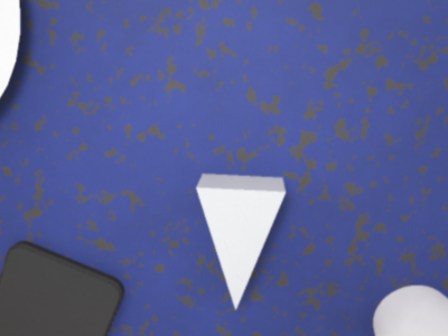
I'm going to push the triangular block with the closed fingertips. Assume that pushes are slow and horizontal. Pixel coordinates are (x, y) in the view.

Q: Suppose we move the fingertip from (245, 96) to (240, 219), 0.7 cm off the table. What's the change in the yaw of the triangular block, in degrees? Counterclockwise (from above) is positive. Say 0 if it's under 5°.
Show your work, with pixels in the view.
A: In the view, it goes mostly down.
The center of mass is at (240, 223). Projected to the push's height, it's at (240, 218).
The push's line passes through the center of mass.
Pushing down, through the center of mass, slides it with almost no turn.
Answer: 0
